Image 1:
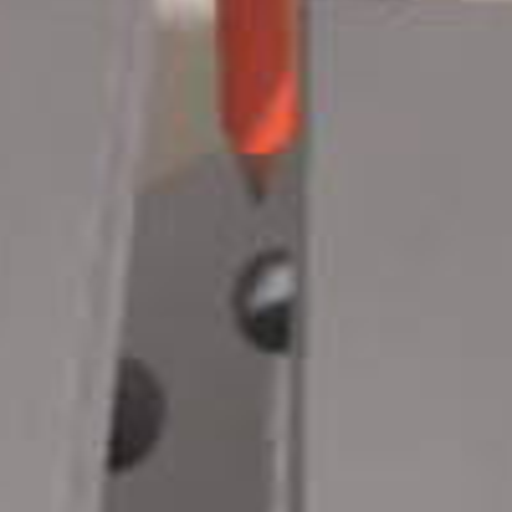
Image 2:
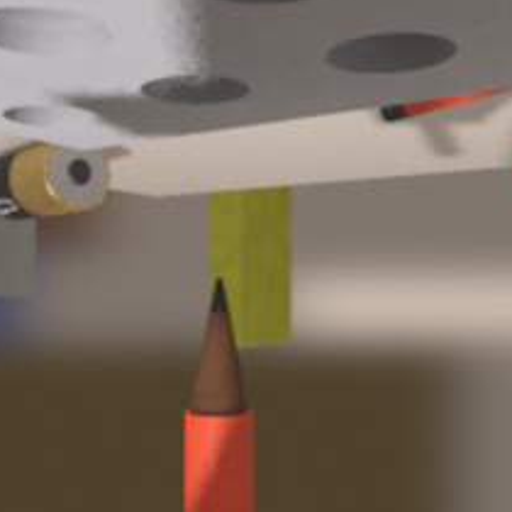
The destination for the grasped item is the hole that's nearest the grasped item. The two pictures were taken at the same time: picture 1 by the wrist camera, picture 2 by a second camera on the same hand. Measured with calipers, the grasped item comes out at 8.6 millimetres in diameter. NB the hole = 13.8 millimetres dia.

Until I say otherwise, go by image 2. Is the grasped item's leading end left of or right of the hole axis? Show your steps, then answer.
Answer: Leading end at (219, 278), hole at (195, 90)
Gap along the axis ≈ 23.5 mm
Pushed straight in, it lands at (219, 88)
Its miss has a component of 23.9 px right
Scale that way ≈ 8.02 px/mm
Offset = 23.9 / 8.02 = 3.0 mm
=> Right
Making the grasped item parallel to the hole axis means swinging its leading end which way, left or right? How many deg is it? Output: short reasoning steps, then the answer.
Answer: Leading end at (219, 278)
20 mm back along its center line: (219, 439)
If it were straight, that would be at (219, 439)
The difference has a component of 0.0 px left
At about 8.06 px/mm, that's 0.0 / 8.06 = 0.0 mm
Its back end leans asin(0.0 / 20) = 0° that way
=> 0 degrees
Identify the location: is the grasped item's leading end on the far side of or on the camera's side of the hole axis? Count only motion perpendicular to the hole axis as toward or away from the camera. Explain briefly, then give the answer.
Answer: Image 2: leading end at (219, 278), hole at (195, 90)
Image 1: leading end at (257, 201), hole at (283, 299)
Let g be the gap along the axis, d the offset away from image 2's camera, and s the offset to the right in image 2
s ≈ 3.0 mm
In image 2 it looks 22.5 mm out along the axis: 0.97 g + 0.26 d = 22.5
In image 1 it looks 10.4 mm out along the axis: 0.48 g + 0.88 d + 0.05 s = 10.4
Solving: g = 23.5 mm, d = -1.2 mm
=> Camera's side
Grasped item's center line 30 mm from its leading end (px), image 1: (253, 47)
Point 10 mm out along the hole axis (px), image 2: (195, 170)
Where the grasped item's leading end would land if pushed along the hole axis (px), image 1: (260, 307)
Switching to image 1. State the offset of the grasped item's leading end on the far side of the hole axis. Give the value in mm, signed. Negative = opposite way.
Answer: -0.9
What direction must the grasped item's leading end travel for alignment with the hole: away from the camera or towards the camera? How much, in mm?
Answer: Away, 0.9 mm
